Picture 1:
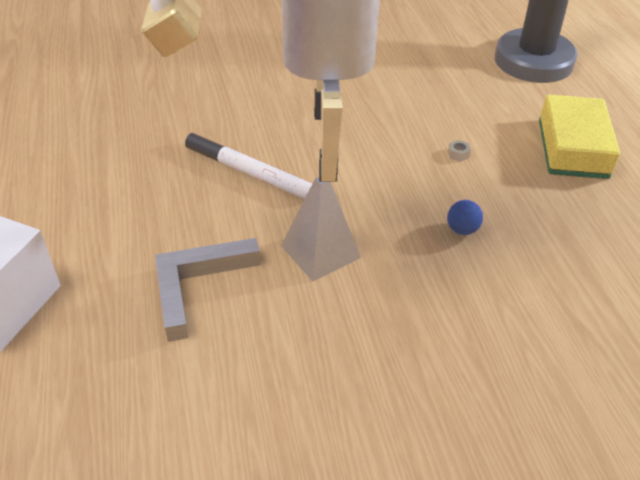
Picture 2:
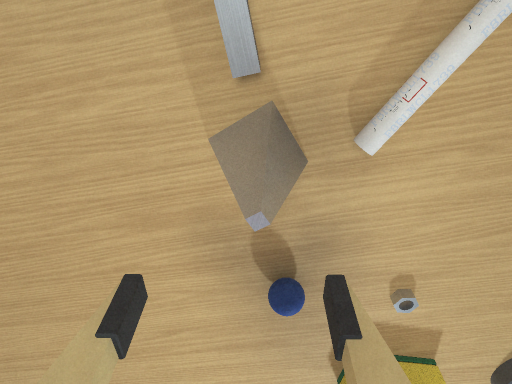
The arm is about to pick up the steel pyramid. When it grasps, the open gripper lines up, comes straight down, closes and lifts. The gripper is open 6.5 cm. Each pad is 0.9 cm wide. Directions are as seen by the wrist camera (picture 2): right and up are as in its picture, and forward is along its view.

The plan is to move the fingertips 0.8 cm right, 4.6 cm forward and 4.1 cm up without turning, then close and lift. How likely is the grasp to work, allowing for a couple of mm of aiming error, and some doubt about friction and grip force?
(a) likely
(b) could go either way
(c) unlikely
c

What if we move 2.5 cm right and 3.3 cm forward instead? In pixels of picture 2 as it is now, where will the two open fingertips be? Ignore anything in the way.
(223, 265) and (362, 265)

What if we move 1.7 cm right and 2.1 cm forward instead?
(202, 271) and (354, 272)
